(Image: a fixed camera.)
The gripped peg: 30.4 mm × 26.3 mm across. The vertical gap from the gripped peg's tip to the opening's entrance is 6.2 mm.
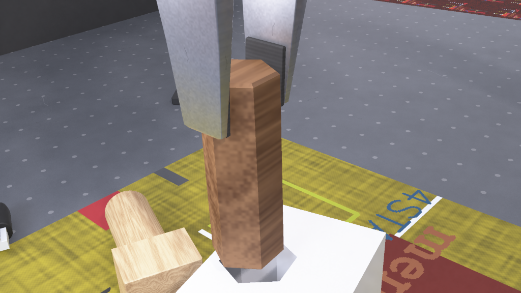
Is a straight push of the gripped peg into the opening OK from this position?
No. Roll the gripped peg 9 deg counterclockwise, as seen from its upper end. Shift the gripped peg 4.0 mm right and 1.1 mm to the far side. Then push it straight in.

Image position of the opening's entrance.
(258,258)

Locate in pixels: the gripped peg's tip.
(248,249)

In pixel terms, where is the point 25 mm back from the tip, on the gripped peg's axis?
(245,200)

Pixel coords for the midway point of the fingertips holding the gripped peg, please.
(238,114)

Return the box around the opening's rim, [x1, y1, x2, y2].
[221, 237, 295, 283]

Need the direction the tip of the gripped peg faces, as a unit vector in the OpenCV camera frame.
[0.04, 0.88, 0.47]

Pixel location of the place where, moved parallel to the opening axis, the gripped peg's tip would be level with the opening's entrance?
(248,261)

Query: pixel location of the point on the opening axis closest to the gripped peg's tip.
(257,247)

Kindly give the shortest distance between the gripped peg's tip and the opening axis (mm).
4.2
